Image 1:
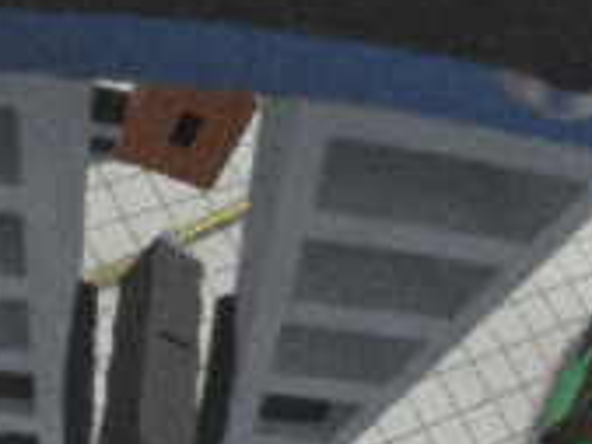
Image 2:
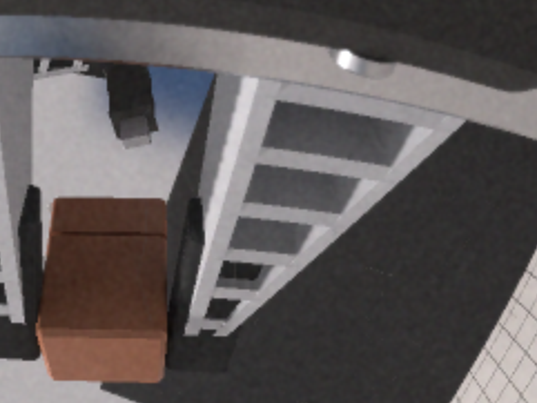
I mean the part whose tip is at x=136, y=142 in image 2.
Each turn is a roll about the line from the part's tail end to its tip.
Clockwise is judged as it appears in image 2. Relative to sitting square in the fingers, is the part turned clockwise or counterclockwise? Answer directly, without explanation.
Counterclockwise

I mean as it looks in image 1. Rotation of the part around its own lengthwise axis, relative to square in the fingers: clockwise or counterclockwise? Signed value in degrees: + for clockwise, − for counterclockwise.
30

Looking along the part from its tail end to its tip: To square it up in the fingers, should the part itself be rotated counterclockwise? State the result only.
Yes

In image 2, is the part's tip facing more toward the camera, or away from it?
Toward
